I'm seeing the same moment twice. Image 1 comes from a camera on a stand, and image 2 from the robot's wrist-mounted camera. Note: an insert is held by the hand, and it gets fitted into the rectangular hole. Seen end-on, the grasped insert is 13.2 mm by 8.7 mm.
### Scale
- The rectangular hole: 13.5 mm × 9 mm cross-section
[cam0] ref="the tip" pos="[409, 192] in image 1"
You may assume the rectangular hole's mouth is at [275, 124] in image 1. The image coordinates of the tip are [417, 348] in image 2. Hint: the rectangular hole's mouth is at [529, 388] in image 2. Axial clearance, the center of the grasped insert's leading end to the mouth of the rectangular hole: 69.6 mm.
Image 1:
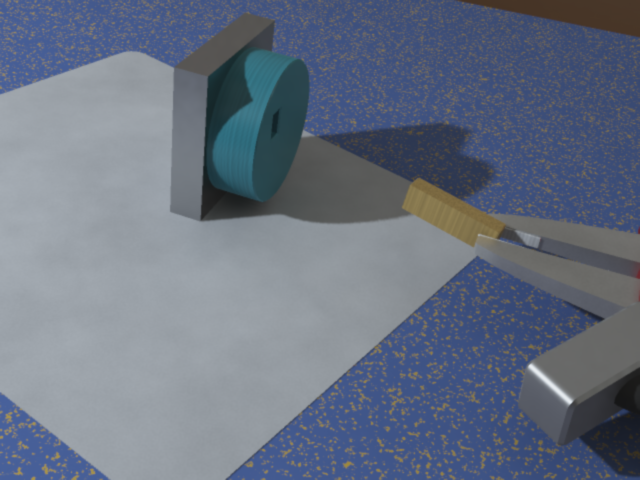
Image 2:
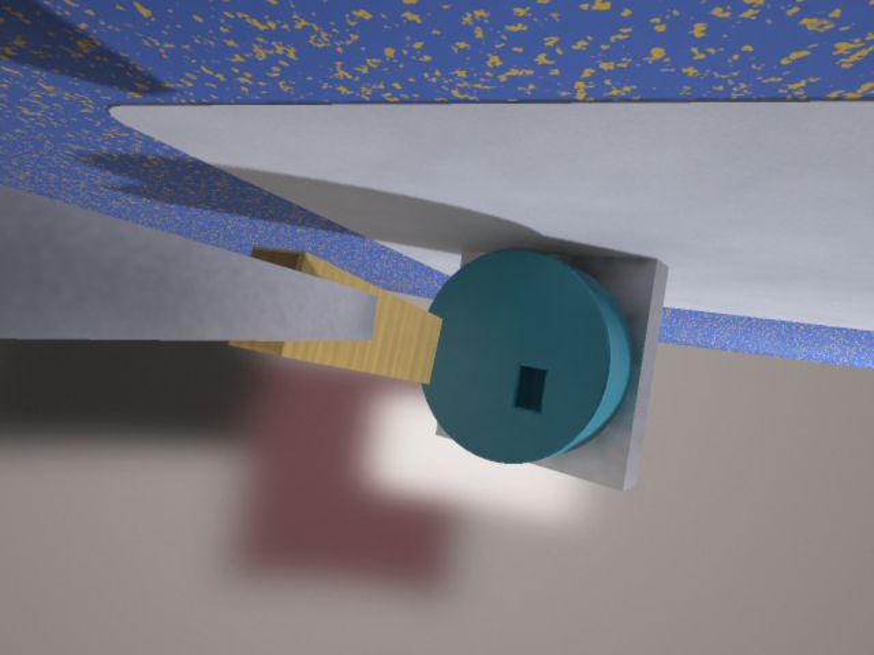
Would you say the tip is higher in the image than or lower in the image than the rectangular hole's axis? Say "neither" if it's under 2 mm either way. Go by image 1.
Lower
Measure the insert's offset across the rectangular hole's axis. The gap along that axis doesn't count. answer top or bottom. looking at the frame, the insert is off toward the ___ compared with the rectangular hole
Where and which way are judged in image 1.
bottom
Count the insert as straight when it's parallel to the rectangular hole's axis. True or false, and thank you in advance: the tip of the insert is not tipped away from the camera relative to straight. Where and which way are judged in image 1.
False
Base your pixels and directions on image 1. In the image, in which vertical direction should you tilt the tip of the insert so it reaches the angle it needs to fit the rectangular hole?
Down
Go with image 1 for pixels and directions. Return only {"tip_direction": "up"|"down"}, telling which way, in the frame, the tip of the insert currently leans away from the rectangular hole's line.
{"tip_direction": "up"}
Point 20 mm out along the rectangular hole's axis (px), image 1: [315, 136]
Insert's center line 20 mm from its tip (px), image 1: [448, 213]
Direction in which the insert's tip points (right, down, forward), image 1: [-0.83, -0.48, 0.29]
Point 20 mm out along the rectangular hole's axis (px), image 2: [498, 389]
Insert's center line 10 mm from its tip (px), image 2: [394, 340]
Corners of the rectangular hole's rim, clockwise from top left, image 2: [519, 365], [545, 369], [539, 412], [513, 406]
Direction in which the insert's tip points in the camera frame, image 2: [0.40, 0.18, 0.90]
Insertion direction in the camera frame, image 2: [0.59, 0.09, 0.80]
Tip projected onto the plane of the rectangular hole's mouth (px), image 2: [555, 360]
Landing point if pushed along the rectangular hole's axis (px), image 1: [267, 150]
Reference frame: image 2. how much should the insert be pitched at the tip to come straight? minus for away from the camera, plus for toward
+12°
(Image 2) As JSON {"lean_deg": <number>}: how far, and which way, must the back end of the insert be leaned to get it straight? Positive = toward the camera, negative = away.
{"lean_deg": -12}
